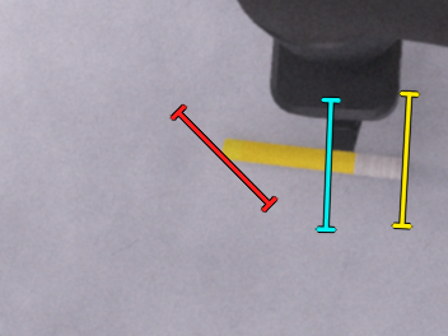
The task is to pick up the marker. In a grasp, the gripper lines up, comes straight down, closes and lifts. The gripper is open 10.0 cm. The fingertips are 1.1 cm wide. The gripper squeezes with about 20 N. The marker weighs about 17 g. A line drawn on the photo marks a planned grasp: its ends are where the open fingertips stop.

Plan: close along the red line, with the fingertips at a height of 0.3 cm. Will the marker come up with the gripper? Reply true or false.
false
